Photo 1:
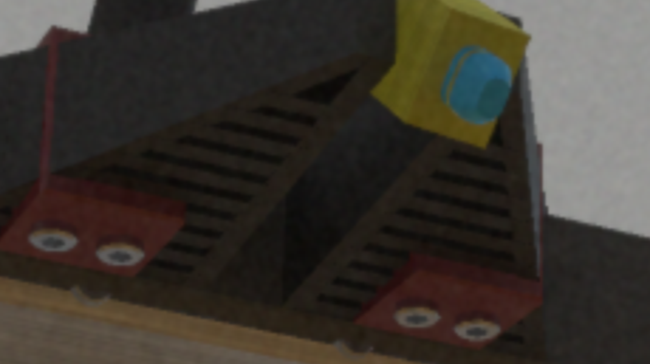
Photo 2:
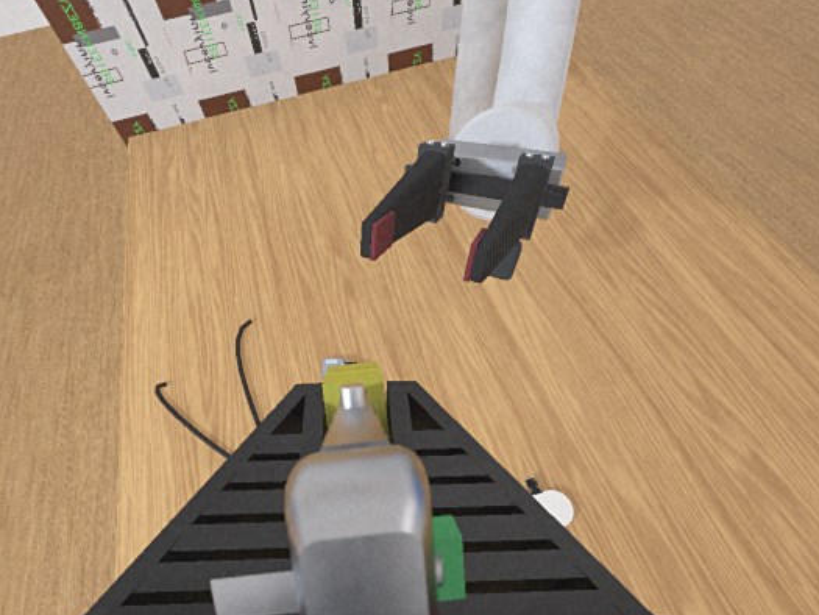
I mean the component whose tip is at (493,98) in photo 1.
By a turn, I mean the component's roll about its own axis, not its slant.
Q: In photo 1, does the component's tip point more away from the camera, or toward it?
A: toward
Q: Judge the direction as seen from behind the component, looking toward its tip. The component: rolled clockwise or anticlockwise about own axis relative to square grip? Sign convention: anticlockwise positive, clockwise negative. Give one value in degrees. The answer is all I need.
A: 4.5
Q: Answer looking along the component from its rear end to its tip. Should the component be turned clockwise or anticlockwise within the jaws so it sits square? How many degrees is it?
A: 4.5 deg clockwise
